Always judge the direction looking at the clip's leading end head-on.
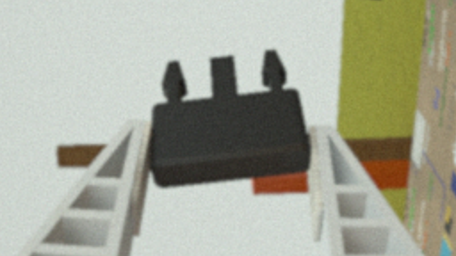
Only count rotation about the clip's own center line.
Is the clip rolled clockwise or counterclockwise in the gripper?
Clockwise
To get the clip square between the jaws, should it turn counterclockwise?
Yes
